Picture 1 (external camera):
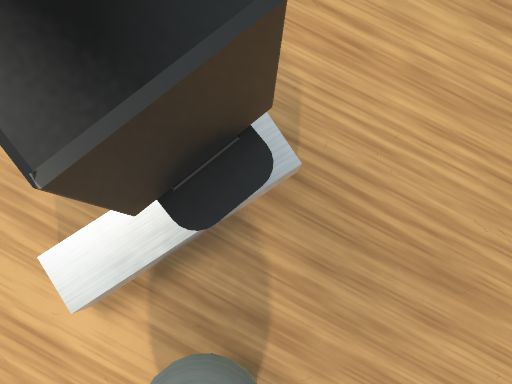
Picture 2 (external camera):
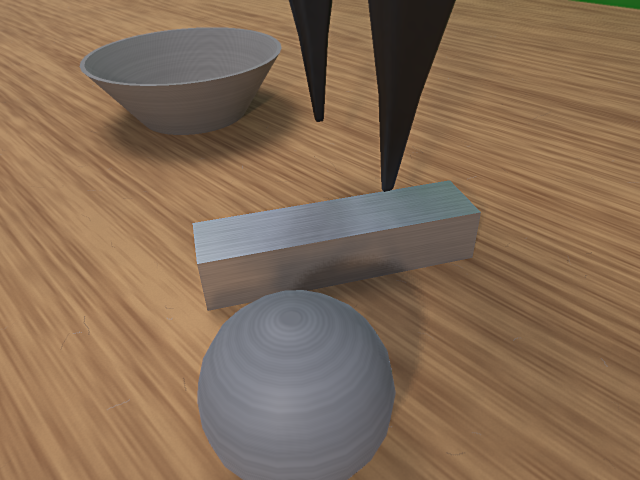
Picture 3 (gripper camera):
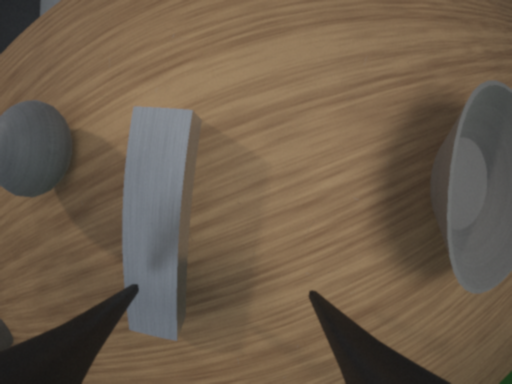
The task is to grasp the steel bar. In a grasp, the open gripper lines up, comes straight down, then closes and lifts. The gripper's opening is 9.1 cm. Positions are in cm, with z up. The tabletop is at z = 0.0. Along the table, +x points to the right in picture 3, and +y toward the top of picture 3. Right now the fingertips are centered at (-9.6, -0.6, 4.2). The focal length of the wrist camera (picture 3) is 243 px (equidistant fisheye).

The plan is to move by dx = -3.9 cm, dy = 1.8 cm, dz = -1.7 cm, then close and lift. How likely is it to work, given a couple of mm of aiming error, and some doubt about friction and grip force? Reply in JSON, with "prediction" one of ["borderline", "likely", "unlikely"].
{"prediction": "borderline"}
